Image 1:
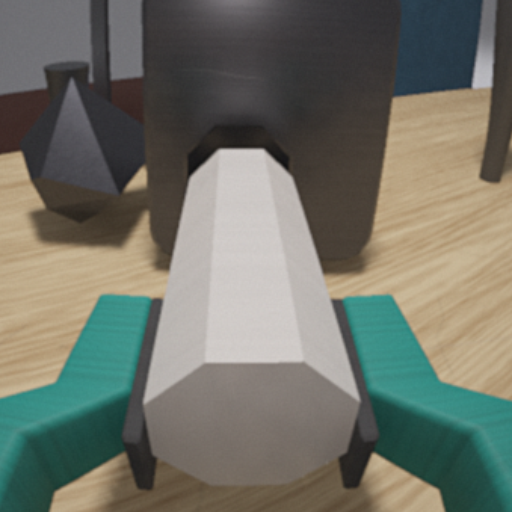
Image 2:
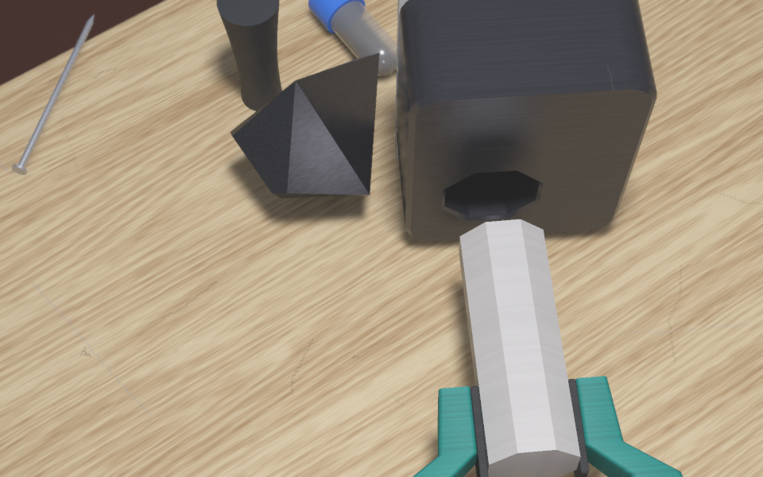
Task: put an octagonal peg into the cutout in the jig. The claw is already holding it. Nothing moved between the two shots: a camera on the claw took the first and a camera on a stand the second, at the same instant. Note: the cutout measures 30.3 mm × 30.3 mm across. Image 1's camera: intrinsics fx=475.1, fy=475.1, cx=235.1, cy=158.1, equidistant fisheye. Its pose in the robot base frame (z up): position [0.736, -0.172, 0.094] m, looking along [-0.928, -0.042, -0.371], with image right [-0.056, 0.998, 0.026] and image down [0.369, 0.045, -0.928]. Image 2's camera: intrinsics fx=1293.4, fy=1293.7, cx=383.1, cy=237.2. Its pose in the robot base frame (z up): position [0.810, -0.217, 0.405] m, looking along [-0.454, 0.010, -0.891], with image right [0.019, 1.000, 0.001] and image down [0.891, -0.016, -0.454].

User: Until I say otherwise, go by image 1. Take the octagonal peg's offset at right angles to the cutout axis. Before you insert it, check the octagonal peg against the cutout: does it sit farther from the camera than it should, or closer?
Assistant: Closer
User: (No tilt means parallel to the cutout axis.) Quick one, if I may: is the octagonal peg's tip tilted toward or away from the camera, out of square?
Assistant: Away
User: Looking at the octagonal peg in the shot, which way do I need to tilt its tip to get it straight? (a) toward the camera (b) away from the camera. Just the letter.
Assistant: a
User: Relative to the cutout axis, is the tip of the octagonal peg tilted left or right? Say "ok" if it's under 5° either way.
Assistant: ok
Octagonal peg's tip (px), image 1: [241, 197]
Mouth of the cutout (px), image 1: [238, 176]
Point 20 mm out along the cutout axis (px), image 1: [238, 208]
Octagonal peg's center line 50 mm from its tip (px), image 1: [246, 316]
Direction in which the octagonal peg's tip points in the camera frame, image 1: [-0.01, -0.33, 0.94]
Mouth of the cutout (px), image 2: [491, 196]
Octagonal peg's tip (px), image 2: [500, 241]
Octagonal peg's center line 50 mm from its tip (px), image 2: [521, 386]
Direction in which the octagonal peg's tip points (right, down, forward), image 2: [-0.08, -0.87, 0.49]
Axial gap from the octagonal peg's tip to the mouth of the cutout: 17.4 mm
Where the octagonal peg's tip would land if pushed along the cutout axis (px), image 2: [494, 193]
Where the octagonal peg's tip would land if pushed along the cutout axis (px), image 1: [240, 170]
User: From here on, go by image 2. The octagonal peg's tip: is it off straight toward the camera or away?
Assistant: Away, by 3°.
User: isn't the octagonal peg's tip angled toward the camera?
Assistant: no
